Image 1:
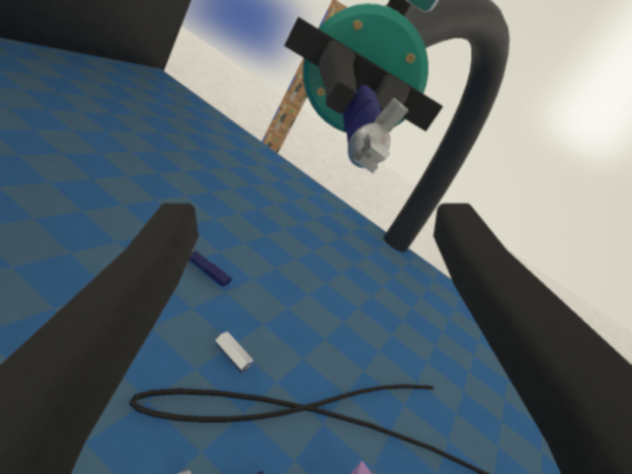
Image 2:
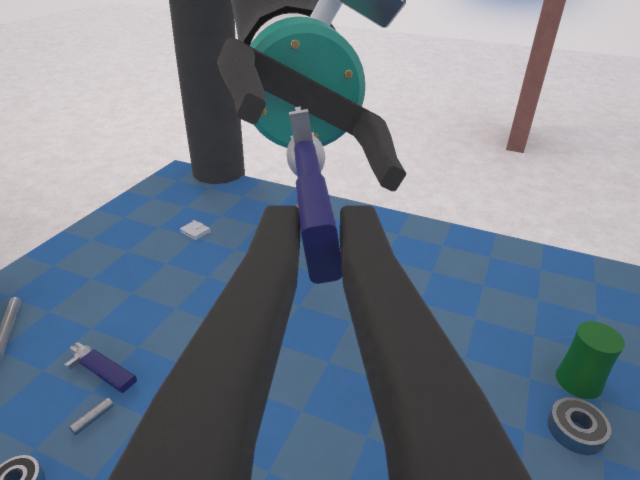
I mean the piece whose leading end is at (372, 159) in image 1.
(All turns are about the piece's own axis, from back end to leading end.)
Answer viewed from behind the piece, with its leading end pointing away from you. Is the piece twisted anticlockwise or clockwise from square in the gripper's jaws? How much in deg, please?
anticlockwise, 8.0°
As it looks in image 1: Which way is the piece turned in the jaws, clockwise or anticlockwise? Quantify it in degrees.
clockwise, 8.0°
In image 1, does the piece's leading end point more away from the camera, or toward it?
toward
